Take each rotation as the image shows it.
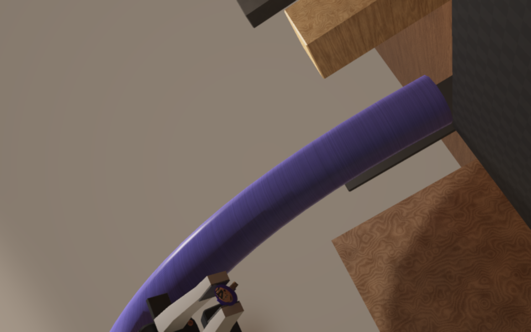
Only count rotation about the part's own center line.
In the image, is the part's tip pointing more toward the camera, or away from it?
toward
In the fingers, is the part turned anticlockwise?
yes
